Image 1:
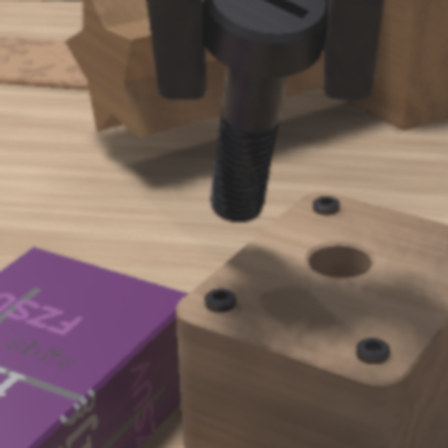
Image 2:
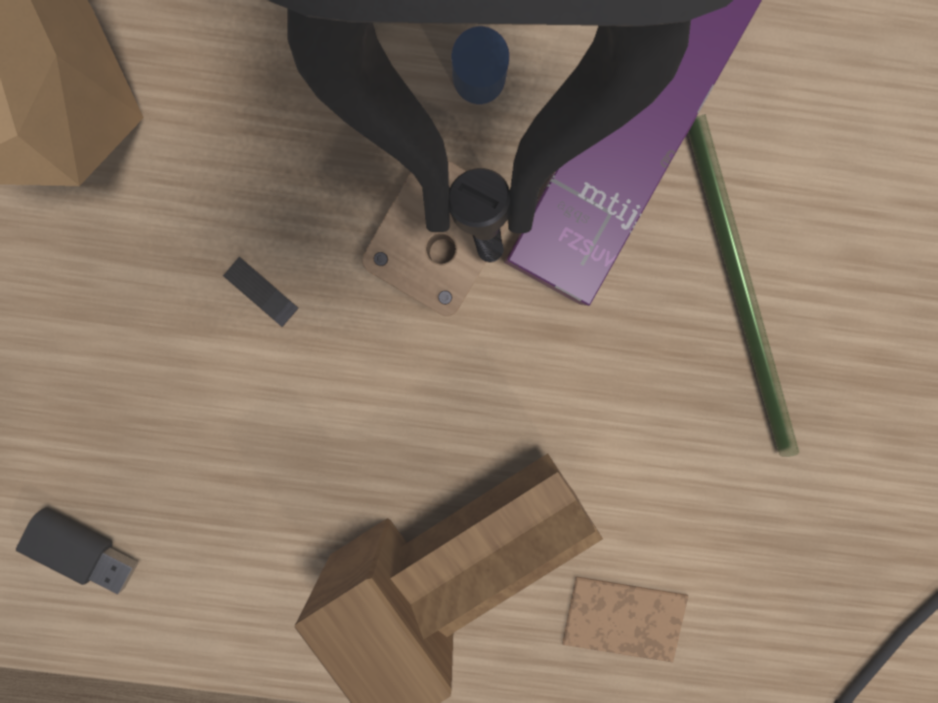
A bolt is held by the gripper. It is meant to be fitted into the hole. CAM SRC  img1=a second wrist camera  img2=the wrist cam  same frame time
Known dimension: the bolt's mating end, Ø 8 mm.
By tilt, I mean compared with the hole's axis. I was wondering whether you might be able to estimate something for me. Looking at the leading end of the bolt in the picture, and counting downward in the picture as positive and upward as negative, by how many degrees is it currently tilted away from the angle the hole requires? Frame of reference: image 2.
+17°
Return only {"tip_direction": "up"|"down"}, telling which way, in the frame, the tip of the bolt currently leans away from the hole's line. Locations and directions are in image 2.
{"tip_direction": "down"}
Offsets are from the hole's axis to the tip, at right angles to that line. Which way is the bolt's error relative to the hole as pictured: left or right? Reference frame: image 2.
Right
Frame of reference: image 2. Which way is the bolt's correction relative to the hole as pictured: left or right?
Left
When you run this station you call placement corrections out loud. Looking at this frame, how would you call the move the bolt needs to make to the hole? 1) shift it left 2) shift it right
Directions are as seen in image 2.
1
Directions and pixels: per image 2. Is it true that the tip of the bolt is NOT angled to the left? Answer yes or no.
yes
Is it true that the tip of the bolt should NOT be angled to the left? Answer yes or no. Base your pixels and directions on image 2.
no
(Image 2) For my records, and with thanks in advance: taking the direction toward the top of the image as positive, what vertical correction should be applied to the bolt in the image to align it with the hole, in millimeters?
+1.1 mm
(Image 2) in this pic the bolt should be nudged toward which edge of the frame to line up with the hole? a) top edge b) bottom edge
a
